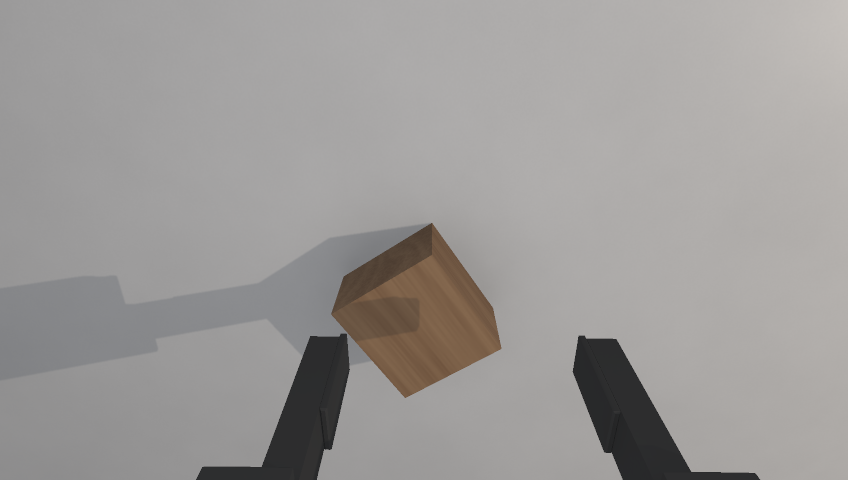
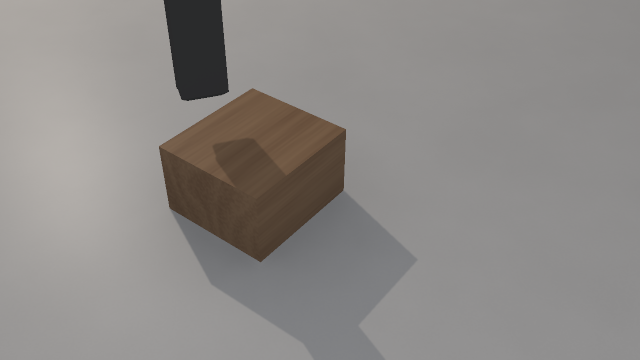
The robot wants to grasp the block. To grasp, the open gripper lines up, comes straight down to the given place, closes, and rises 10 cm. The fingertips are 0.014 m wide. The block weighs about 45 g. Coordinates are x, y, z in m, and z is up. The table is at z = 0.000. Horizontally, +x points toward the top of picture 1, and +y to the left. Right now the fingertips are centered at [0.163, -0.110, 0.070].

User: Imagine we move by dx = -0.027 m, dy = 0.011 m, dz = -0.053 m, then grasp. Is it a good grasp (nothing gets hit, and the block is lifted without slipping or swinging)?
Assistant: Yes.
